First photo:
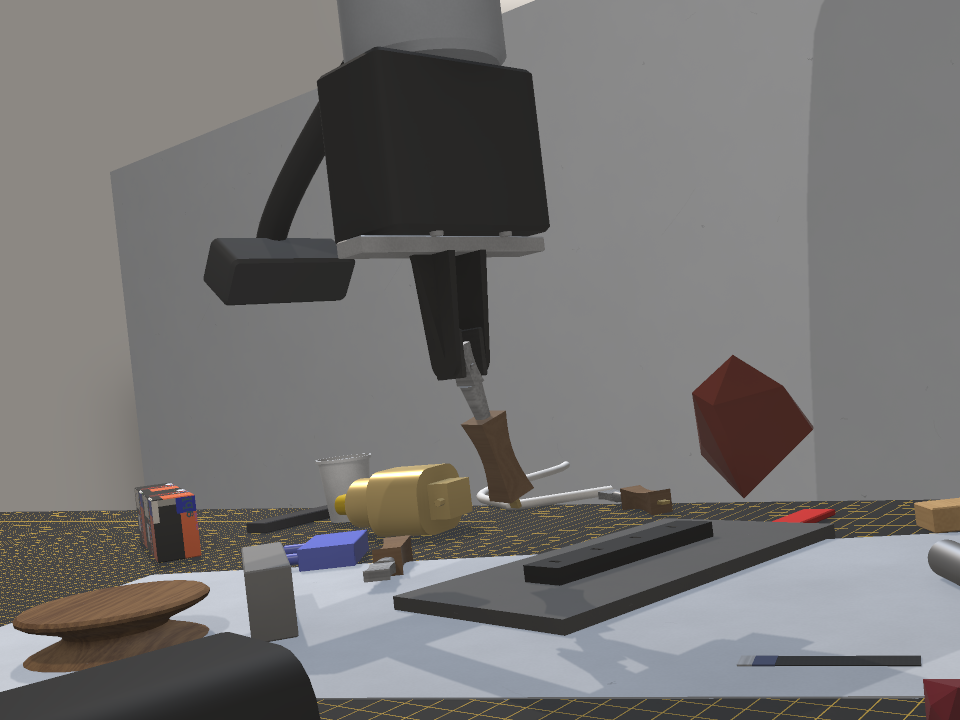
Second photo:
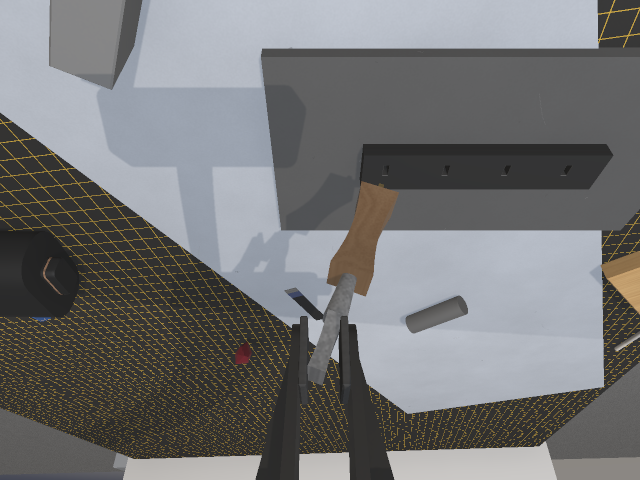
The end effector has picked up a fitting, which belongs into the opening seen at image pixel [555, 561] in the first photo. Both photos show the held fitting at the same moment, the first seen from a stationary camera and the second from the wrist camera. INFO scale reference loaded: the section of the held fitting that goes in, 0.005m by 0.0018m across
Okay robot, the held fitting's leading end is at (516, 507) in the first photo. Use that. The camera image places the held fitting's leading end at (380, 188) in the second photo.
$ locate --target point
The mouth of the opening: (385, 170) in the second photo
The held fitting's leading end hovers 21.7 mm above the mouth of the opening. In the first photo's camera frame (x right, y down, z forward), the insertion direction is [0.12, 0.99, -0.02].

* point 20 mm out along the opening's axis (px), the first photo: (548, 509)
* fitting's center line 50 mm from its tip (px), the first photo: (473, 390)
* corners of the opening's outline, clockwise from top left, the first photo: (548, 561), (552, 560), (561, 561), (558, 562)
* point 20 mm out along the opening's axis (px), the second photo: (390, 208)
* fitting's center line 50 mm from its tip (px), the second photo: (337, 312)
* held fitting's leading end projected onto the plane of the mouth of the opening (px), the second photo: (375, 147)
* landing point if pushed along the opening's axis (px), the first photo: (522, 562)
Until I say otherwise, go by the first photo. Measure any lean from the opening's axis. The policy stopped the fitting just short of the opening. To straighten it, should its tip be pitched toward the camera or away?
Its tip should be pitched toward the camera.
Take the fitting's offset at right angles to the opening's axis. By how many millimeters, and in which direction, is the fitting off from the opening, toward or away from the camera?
5.1 mm away from the camera
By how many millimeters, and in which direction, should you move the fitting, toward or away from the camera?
5.1 mm toward the camera
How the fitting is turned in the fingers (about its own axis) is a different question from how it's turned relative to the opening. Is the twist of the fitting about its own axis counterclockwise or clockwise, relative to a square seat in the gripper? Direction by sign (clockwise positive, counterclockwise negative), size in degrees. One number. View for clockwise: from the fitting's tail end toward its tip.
5
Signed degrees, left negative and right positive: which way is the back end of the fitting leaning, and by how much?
-13°
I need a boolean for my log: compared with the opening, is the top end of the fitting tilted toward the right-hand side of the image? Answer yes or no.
no
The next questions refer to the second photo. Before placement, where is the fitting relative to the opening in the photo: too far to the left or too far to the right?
It's too far to the left.
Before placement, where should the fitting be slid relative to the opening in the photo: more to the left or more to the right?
It should be slid more to the right.
